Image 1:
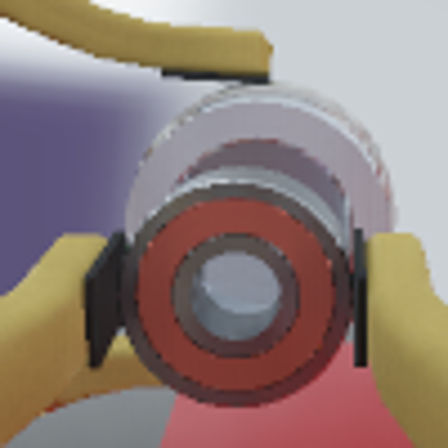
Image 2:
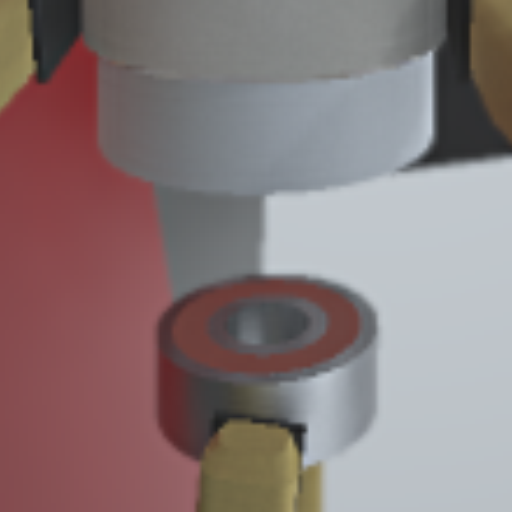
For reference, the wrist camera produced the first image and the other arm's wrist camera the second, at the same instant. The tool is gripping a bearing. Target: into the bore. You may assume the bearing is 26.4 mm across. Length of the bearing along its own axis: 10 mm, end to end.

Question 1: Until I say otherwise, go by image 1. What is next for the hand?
It's lined up and straight, so slide it straight in.
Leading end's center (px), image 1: (244, 274)
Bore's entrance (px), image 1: (258, 234)
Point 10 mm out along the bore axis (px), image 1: (252, 249)
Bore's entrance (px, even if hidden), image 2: (267, 131)
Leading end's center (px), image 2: (267, 323)
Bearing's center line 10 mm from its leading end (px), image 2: (268, 402)
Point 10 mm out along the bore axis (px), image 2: (267, 213)
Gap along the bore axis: 23.6 mm
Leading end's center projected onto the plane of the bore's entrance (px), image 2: (267, 131)
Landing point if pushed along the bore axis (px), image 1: (258, 234)
